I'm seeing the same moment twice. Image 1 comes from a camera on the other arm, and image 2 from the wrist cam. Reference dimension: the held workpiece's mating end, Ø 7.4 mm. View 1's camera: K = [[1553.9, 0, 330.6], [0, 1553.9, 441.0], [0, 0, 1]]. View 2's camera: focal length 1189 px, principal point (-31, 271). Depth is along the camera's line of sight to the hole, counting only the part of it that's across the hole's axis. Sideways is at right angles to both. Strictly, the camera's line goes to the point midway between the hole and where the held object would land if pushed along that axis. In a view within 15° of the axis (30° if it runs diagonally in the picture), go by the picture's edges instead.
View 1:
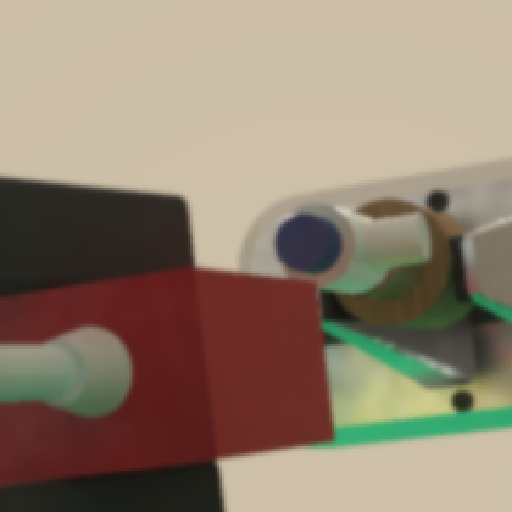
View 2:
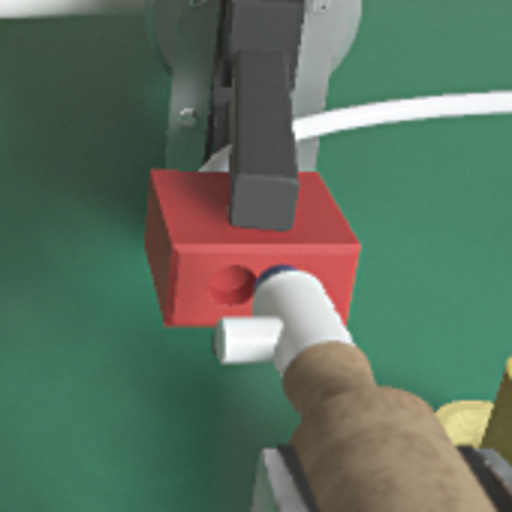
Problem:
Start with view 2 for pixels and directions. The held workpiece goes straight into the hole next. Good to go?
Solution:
Not yet. Shift the held workpiece 6.8 mm to the left and 14.3 mm away from the viewer. Then slide it straight in.

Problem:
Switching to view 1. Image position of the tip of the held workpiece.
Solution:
(301, 242)

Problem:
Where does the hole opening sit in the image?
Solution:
(232, 369)

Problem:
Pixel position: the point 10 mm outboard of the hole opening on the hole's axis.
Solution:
(267, 368)

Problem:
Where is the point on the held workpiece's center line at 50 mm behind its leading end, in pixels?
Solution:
(403, 266)

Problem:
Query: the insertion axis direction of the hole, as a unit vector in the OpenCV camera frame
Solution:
[-0.34, 0.05, -0.94]

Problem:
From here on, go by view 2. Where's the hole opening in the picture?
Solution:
(233, 286)

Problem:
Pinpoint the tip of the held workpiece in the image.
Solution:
(278, 284)

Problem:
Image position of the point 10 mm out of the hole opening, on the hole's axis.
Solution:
(244, 315)

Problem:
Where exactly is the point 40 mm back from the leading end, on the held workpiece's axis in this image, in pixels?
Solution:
(361, 446)

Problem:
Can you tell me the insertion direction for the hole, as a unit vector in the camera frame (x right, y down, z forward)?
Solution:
[0.01, -0.49, 0.87]

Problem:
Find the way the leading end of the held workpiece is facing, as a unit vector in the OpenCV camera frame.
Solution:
[-0.03, -0.49, 0.87]

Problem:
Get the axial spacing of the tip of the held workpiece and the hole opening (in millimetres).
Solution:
26.8 mm

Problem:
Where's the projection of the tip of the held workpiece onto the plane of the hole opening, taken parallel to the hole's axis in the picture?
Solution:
(244, 206)

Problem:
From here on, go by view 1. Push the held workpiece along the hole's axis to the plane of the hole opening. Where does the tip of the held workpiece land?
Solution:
(214, 225)
